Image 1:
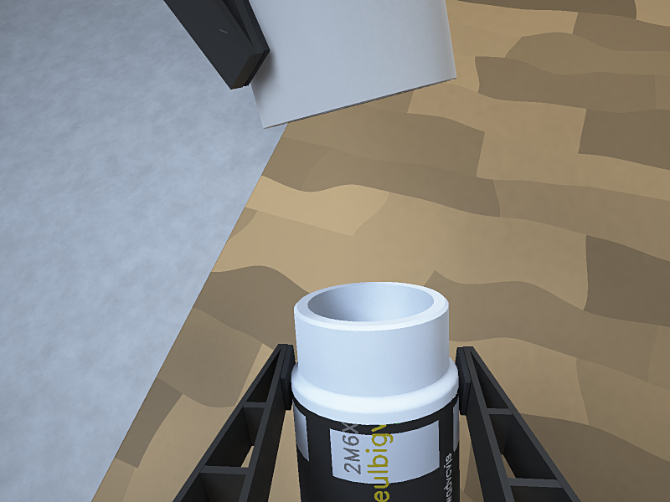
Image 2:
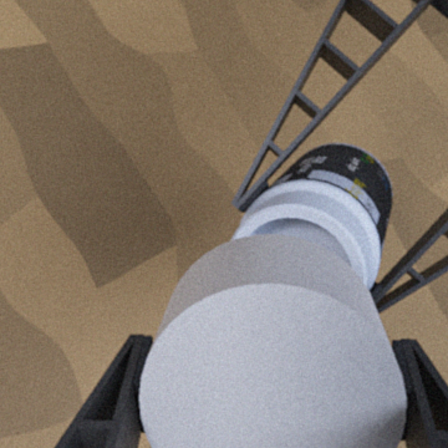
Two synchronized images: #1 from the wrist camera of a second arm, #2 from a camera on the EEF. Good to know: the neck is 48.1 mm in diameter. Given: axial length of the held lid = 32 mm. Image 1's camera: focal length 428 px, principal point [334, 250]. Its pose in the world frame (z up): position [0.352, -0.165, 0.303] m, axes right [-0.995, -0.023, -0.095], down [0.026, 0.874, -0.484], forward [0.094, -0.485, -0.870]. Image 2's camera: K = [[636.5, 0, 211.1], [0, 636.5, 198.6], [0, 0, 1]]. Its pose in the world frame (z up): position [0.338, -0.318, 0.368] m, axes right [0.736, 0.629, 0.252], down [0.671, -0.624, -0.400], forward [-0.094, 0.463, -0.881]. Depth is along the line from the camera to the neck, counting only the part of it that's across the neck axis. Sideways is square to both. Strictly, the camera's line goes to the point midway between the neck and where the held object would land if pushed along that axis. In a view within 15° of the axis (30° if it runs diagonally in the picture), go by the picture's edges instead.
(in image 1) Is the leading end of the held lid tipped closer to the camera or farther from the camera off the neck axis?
farther

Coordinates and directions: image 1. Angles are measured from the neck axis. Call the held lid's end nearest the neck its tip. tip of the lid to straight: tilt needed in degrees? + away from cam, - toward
-8°

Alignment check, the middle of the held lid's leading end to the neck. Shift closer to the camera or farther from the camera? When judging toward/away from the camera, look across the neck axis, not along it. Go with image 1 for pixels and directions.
farther

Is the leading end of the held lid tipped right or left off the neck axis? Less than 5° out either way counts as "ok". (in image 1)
right
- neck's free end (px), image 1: [369, 300]
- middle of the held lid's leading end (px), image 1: [357, 104]
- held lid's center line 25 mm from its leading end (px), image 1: [335, 4]
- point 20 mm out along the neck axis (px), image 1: [367, 237]
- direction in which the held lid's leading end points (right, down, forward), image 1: [0.24, 0.92, 0.30]
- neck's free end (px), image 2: [293, 274]
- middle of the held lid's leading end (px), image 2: [270, 335]
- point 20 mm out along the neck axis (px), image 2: [280, 296]
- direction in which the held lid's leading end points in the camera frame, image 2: [0.09, -0.24, 0.97]
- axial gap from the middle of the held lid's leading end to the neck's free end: 58.0 mm
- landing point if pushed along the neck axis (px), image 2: [310, 259]
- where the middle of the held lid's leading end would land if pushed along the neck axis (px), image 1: [367, 308]

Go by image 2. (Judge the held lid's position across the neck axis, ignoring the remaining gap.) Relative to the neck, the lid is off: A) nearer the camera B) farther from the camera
A

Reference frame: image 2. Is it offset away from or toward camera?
Toward

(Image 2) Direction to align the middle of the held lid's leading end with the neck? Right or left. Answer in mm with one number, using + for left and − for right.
2.7

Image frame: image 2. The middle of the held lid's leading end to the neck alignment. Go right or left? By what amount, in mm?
left, 2.7 mm
